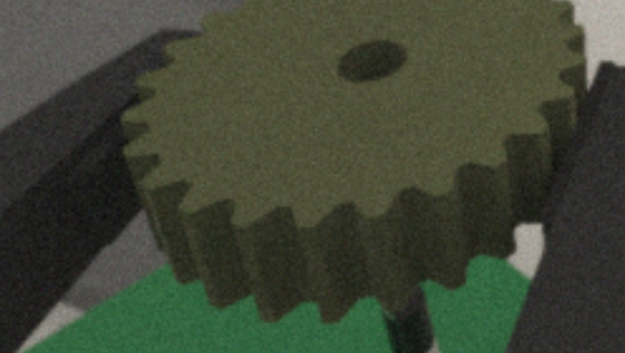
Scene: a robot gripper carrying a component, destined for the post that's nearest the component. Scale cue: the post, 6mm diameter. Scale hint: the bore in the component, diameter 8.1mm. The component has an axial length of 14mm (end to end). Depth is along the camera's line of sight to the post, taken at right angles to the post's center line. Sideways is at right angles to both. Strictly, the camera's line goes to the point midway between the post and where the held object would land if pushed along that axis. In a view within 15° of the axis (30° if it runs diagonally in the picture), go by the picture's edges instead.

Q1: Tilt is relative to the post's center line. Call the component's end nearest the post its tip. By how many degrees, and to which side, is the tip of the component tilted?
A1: 1.9° to the left
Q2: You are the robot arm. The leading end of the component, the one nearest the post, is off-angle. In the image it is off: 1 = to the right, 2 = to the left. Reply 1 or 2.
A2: 2
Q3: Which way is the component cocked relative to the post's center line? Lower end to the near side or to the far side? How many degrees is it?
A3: far side, 1.2 degrees
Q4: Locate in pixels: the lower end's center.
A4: (388, 148)
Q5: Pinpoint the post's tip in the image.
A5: (403, 300)
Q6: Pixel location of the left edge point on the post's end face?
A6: (380, 309)
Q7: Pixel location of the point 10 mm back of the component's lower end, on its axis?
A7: (377, 87)
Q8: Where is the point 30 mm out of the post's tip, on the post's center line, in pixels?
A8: (362, 140)
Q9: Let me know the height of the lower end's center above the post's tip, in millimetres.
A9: 28.2 mm
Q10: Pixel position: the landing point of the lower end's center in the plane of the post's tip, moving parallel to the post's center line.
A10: (424, 296)
